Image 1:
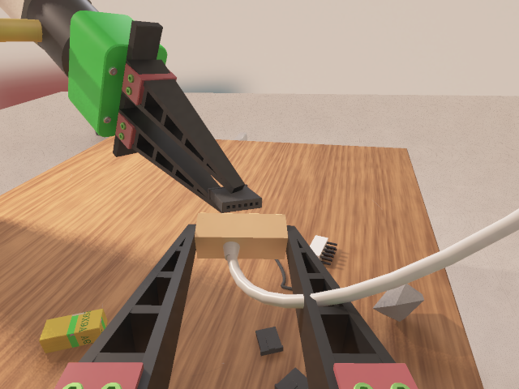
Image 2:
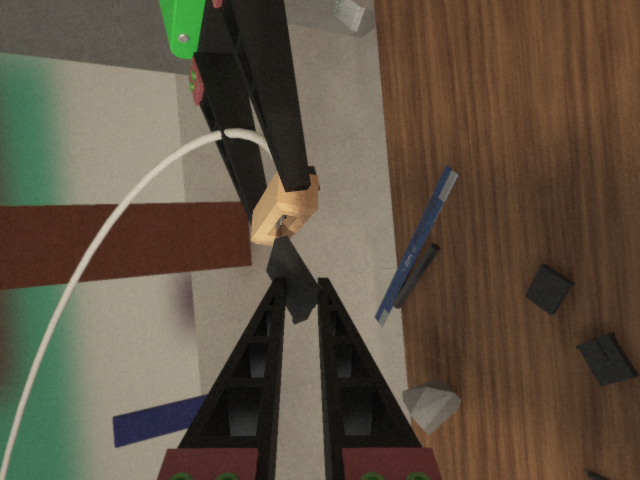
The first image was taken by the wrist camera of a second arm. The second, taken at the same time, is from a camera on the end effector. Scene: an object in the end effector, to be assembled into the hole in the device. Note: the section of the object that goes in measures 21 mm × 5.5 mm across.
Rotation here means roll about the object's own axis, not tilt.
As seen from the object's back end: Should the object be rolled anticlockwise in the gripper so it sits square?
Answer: Yes
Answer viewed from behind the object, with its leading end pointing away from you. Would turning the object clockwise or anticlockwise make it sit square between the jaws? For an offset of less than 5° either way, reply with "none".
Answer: Anticlockwise
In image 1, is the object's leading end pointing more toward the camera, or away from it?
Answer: Toward
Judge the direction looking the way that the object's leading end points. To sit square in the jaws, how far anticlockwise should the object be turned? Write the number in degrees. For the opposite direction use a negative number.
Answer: 14
